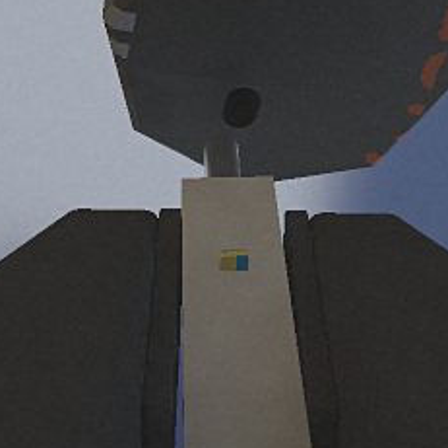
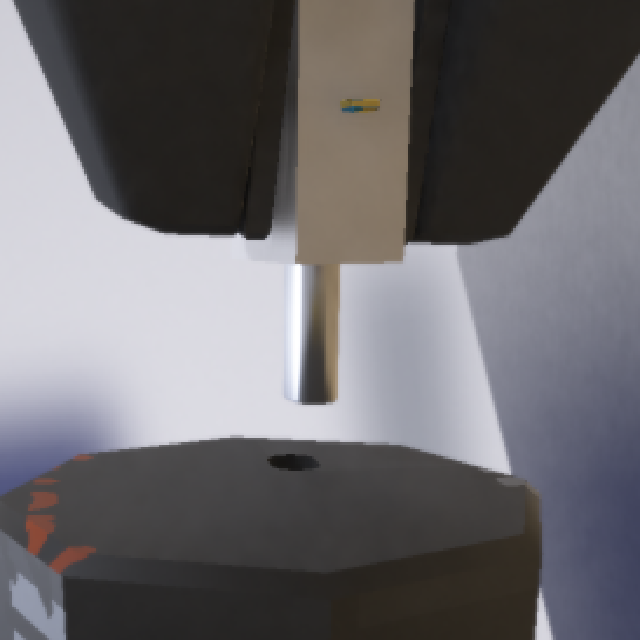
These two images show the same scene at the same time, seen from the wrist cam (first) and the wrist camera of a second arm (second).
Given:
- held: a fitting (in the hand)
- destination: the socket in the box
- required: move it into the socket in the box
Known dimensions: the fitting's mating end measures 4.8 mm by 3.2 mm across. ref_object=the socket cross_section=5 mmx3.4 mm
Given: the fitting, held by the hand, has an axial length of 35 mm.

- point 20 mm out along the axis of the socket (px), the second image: (297, 155)

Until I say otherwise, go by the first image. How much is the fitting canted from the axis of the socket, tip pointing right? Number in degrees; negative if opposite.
0

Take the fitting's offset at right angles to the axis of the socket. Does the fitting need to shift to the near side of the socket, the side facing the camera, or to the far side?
near

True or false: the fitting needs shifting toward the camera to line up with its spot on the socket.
True
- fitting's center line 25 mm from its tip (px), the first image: (237, 401)

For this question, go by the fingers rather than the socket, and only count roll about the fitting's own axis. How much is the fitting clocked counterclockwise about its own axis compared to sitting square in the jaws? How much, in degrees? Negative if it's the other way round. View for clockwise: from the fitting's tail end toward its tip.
0
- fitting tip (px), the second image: (309, 399)

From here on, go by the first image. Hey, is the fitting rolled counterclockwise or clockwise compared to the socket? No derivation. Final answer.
counterclockwise
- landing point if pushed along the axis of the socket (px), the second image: (308, 453)
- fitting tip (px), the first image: (220, 153)
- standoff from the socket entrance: 3.9 mm
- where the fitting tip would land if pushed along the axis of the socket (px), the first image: (218, 126)
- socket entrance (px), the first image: (241, 108)
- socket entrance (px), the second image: (293, 462)
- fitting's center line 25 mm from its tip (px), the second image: (316, 10)
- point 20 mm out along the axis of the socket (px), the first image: (258, 274)

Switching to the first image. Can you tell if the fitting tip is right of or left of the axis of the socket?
left

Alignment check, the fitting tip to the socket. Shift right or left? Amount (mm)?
right, 2.3 mm

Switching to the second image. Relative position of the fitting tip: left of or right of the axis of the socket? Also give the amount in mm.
right, 1.1 mm

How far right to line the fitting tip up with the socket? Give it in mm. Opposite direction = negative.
-1.1
